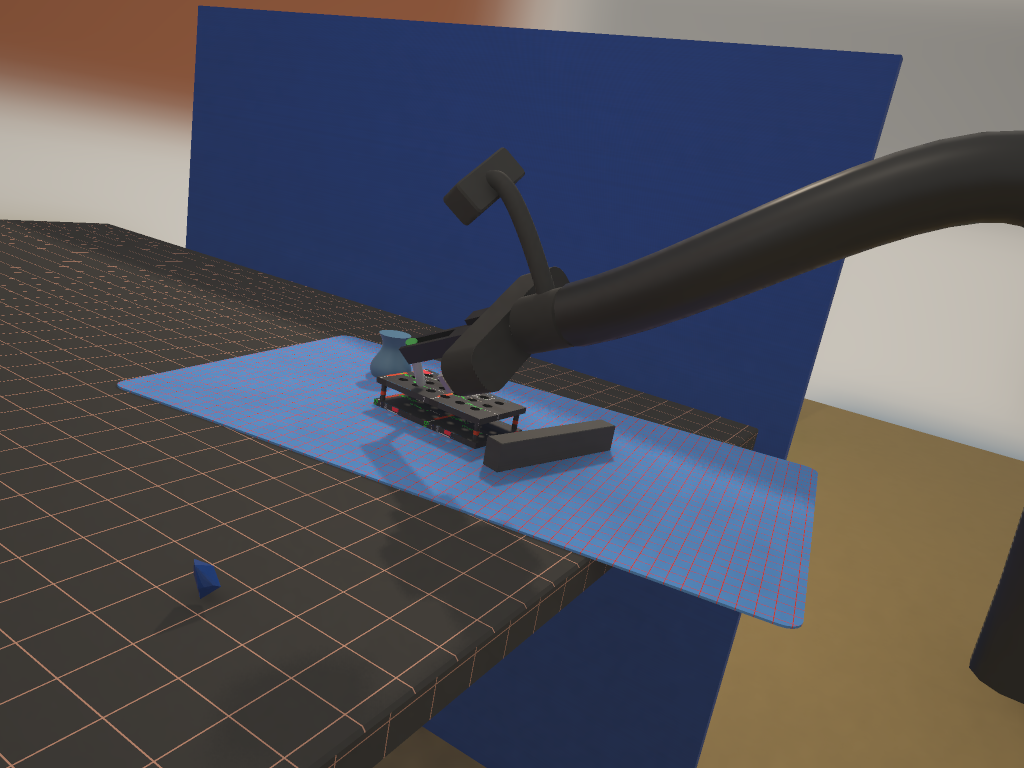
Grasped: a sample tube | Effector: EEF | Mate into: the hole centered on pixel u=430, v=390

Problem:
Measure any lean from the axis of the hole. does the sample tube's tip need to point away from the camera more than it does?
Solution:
no
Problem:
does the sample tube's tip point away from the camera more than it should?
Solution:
yes
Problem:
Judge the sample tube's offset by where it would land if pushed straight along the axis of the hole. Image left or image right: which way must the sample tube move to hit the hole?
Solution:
Image right
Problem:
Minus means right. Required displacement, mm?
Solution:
-10 mm
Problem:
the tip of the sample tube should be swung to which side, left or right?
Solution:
left
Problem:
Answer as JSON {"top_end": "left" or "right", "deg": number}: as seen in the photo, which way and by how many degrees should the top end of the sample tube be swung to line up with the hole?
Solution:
{"top_end": "right", "deg": 16}
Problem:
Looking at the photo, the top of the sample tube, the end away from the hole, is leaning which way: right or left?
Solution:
left
